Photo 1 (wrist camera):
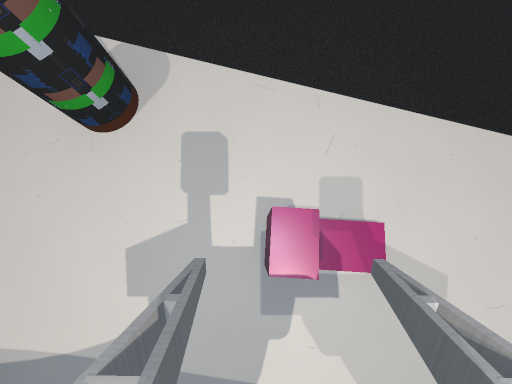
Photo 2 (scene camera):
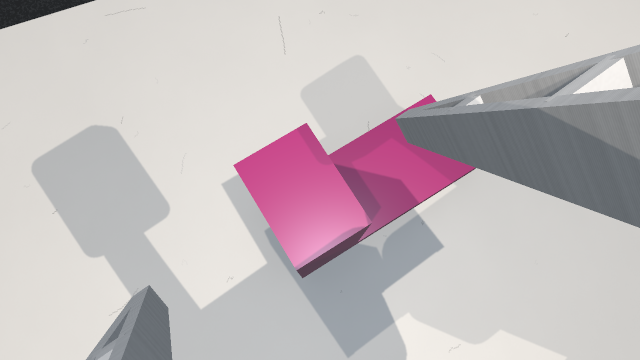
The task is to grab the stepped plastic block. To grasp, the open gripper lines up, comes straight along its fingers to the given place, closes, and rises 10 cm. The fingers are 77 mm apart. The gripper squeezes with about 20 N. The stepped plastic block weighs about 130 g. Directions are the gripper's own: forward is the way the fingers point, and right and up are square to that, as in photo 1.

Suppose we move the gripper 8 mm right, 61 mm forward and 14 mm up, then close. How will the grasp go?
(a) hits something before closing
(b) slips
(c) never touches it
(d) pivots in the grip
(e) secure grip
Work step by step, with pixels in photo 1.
Open fingertips: [234, 193] and [346, 194]
Their height above the table: 72 mm
Way in: clear.
Between the pads: nothing. They close 4 mm to the side of it.
Answer: c

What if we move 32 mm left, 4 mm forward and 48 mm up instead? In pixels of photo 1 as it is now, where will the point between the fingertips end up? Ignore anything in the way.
[216, 162]

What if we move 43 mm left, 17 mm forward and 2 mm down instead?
[203, 248]

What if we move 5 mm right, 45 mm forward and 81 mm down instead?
[282, 320]

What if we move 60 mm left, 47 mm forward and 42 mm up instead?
[181, 156]
